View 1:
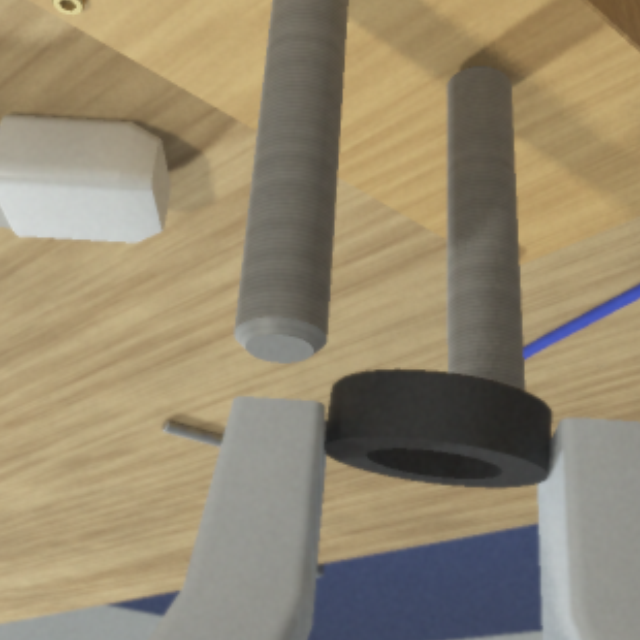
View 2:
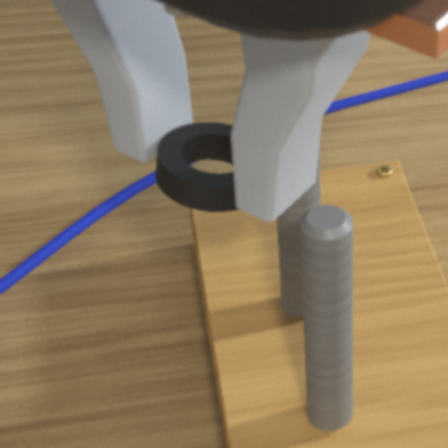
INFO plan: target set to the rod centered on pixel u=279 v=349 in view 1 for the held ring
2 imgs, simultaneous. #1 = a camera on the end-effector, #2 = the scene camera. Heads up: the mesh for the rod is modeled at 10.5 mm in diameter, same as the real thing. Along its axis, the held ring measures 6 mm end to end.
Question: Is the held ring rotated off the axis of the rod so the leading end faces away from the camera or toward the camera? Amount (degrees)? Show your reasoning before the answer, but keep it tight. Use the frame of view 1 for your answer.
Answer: Leading end at (440, 400)
10 mm back along its center line: (429, 506)
If it were straight, that would be at (440, 504)
The difference has a component of 4.4 px away from the camera
At about 3.21 px/mm, that's 4.4 / 3.21 = 1.4 mm
Its tail end leans asin(1.4 / 10) = 8° that way, so its leading end points toward the camera
So: 8 degrees toward
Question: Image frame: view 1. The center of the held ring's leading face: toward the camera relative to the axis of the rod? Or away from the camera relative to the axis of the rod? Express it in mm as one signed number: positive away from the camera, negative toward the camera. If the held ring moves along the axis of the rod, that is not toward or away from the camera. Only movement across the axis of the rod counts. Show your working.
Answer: View 1: leading end at (440, 400), rod at (279, 349)
View 2: leading end at (212, 179), rod at (326, 217)
Let g be the gap along the axis, d the offset away from view 1's camera, and s the offset to the right in view 1
s ≈ 16.9 mm
In view 1 it looks 3.7 mm out along the axis: 0.91 g + 0.41 d - 0.03 s = 3.7
In view 2 it looks -21.3 mm across the axis (right is positive): 0.6 d - 0.8 s = -21.3
Solving: g = 10.5 mm, d = -13.0 mm
So: -13.0
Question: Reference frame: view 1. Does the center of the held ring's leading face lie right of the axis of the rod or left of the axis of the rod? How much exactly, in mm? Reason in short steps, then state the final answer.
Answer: Leading end at (440, 400), rod at (279, 349)
Gap along the axis ≈ 10.4 mm
Pushed straight on, it lands at (440, 303)
Its miss has a component of 158.5 px right
Scale that way ≈ 9.39 px/mm
Offset = 158.5 / 9.39 = 16.9 mm
So: 16.9 mm right
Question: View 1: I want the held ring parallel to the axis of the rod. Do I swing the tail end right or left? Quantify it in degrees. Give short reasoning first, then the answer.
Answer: Leading end at (440, 400)
10 mm back along its center line: (429, 506)
If it were straight, that would be at (440, 504)
The difference has a component of 9.7 px left
At about 10.95 px/mm, that's 9.7 / 10.95 = 0.9 mm
Its tail end leans asin(0.9 / 10) = 5° that way, so its leading end points right
So: 5 degrees right
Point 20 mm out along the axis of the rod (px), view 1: (263, 528)
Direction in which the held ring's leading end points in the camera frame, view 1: [0.13, -0.92, 0.38]
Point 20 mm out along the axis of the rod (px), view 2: (324, 136)
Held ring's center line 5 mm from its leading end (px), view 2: (214, 157)
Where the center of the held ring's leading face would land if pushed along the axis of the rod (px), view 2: (216, 220)
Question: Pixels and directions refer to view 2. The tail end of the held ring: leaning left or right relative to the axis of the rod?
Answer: Right
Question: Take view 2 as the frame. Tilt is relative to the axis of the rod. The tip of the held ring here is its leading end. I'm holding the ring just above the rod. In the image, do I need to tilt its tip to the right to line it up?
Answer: Yes
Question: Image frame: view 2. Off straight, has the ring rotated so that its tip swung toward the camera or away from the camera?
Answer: Toward the camera
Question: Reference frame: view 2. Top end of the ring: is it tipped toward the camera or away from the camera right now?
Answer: away
